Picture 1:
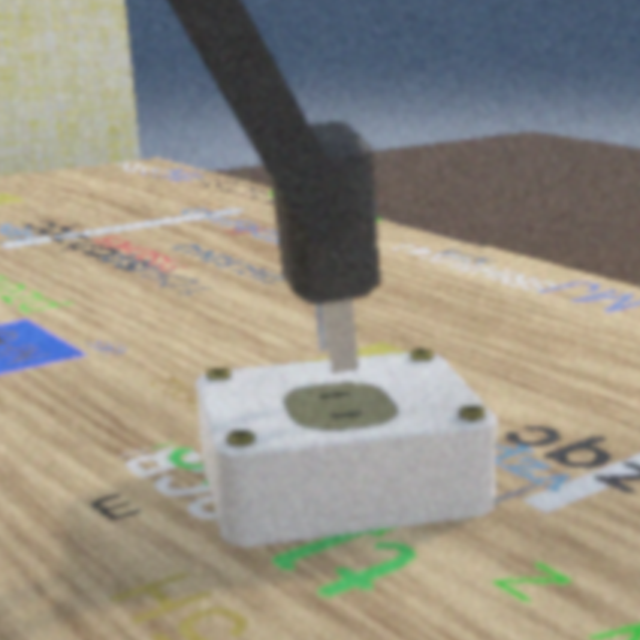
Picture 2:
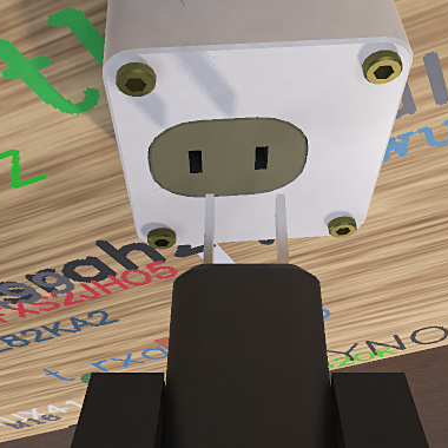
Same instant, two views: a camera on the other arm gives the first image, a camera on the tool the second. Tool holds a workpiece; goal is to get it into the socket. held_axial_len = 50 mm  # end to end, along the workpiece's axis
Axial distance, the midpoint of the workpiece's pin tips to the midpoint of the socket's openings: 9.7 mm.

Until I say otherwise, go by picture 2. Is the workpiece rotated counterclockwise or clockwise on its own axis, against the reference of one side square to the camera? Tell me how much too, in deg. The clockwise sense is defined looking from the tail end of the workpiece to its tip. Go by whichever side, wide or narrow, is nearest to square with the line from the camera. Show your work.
Across its tip, its midline runs from x=206, y=202 to x=283, y=202
Square to the camera, that would run from x=206, y=203 to x=283, y=202
So it's rolled about 1° clockwise
=> Clockwise, 1°
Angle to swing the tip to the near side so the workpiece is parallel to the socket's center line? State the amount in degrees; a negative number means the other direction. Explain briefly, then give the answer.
If it were straight, the workpiece would be seen about 57° from end-on
It's seen about 53° from end-on
Its tail end leans 57 - 53 = 4° to the near side, so its tip points to the far side
=> +4
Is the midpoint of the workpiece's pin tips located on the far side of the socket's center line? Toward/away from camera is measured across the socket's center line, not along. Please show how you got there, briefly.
Picture 2: tip at x=245, y=202, socket at x=228, y=160
Picture 1: tip at x=338, y=360, socket at x=339, y=404
Let g be the gap along the axis, d the offset away from picture 2's camera, and s the offset to the right in picture 2
s ≈ 2.3 mm
In picture 2 it looks 8.1 mm out along the axis: 0.8 g + 0.6 d - 0.01 s = 8.1
In picture 1 it looks 0.0 mm across the axis (right is positive): 0.97 d - 0.25 s = 0.0
Solving: g = 9.7 mm, d = 0.6 mm
=> Yes
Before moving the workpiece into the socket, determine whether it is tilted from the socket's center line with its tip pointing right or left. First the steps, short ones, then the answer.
Tip at x=245, y=202
30 mm back along its center line: x=247, y=361
If it were straight, that would be at x=261, y=366
The difference has a component of 14.0 px left
At about 6.53 px/mm, that's 14.0 / 6.53 = 2.1 mm
Its tail end leans asin(2.1 / 30) = 4° that way, so its tip points right
=> Right
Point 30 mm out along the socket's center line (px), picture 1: x=335, y=274
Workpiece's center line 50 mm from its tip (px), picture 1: x=317, y=134
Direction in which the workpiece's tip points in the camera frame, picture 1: [0.04, 0.87, 0.49]
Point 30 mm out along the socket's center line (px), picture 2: x=241, y=306
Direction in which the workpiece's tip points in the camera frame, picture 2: [0.00, -0.72, 0.69]
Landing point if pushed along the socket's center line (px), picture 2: x=240, y=161
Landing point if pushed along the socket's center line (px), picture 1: x=339, y=400
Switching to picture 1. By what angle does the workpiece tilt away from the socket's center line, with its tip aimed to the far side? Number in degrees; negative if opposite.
+5
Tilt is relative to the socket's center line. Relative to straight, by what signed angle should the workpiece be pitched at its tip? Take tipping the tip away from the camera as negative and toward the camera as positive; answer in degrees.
+5°
